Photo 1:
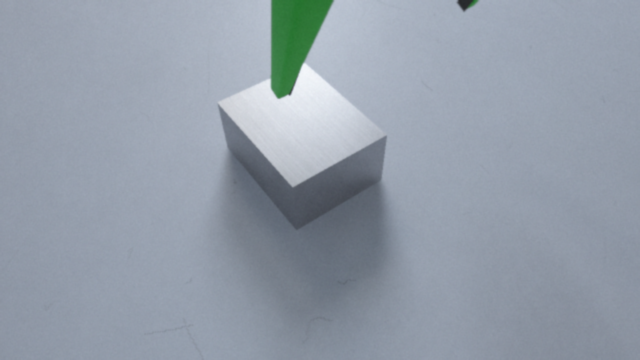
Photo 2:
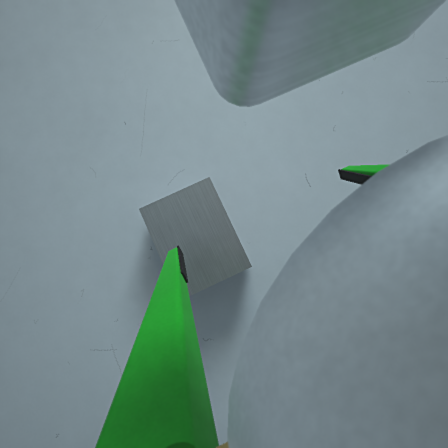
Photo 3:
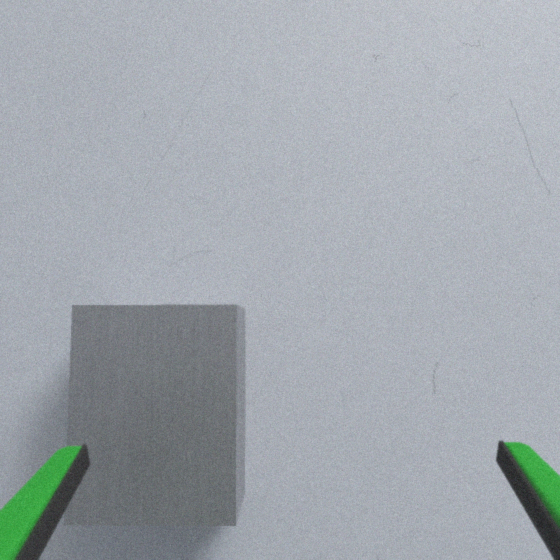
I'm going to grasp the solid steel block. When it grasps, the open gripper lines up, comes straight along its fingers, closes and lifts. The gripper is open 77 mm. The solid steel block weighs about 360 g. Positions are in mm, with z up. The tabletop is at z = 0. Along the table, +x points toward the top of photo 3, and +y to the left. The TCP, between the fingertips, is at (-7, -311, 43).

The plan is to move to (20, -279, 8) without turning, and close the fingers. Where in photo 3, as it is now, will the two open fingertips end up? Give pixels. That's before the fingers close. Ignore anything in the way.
(25, 317) and (314, 313)

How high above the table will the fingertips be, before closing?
8 mm

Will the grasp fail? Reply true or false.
false

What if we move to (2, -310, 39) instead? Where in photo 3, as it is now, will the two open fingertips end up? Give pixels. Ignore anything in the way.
(91, 400) and (479, 396)
